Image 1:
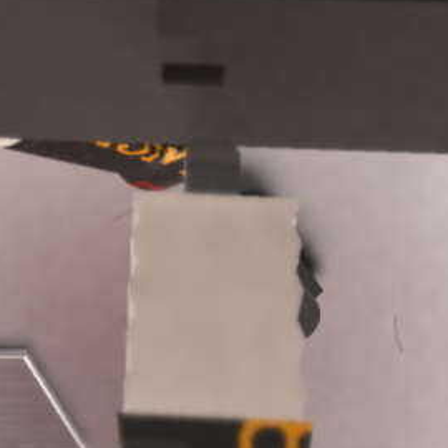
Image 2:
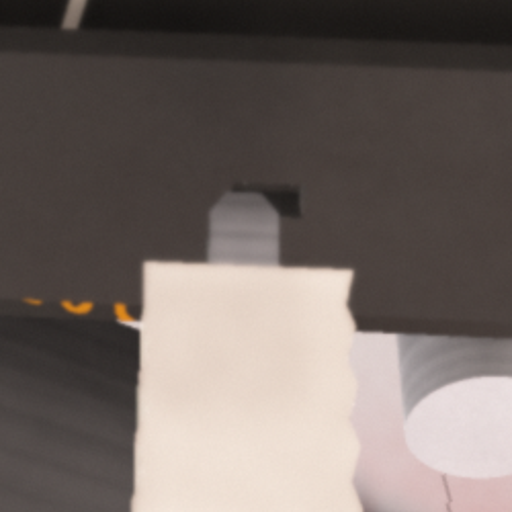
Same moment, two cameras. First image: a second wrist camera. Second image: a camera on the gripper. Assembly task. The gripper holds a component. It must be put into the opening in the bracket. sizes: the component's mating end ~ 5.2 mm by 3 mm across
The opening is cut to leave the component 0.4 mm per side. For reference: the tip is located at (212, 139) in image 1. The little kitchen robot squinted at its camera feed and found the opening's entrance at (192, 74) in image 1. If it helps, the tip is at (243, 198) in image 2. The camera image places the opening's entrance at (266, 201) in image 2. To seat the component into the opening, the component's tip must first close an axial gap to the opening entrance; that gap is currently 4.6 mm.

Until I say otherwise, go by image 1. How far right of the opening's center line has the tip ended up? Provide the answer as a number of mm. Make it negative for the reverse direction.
2.0

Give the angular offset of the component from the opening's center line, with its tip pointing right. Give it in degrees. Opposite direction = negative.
0

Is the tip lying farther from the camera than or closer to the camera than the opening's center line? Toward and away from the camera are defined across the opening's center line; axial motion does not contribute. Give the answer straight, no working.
Farther

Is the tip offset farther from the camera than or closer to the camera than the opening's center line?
Farther

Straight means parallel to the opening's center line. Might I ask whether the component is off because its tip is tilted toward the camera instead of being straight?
No
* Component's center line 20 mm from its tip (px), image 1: (210, 316)
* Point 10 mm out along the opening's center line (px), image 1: (190, 165)
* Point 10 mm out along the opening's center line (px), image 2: (268, 288)
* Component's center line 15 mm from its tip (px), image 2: (241, 359)
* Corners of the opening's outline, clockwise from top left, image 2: (232, 183), (305, 186), (300, 219), (229, 215)
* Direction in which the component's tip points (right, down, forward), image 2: [0.06, -0.81, 0.58]
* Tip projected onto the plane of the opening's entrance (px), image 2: (243, 159)
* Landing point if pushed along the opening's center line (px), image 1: (212, 98)

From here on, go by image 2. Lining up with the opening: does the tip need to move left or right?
Right

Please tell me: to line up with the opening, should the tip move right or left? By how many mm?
1.9 mm right
